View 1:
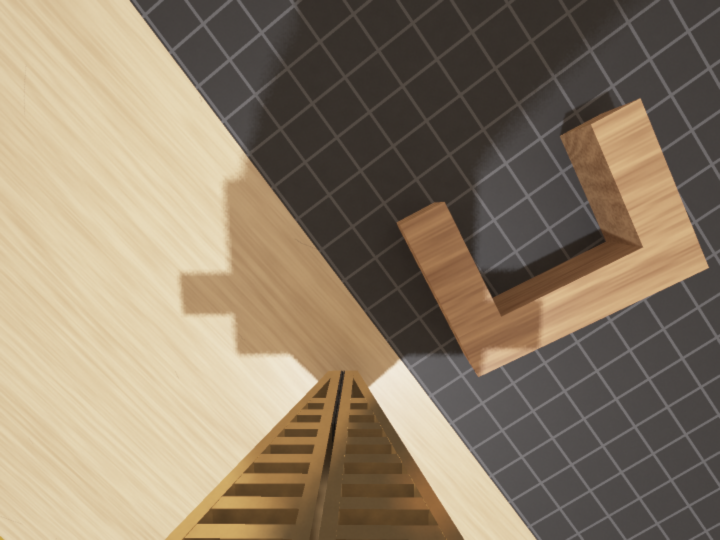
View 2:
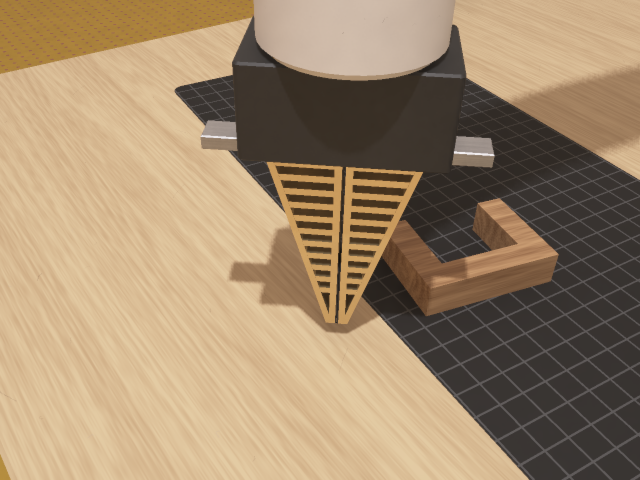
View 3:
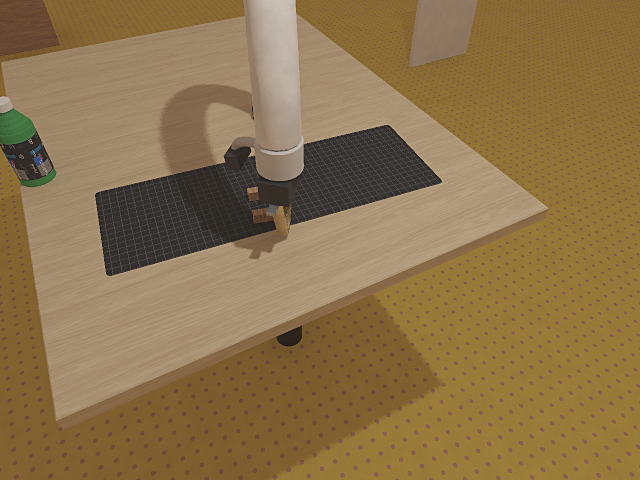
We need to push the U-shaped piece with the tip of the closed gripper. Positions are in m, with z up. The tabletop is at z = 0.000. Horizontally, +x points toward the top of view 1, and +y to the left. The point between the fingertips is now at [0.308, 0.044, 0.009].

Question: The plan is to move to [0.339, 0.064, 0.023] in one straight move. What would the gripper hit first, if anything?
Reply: Nothing

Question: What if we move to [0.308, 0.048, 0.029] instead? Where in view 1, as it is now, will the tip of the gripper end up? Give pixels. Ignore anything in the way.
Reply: [324, 427]

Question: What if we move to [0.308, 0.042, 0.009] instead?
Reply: [349, 393]

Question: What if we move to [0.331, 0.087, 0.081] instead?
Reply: [24, 477]
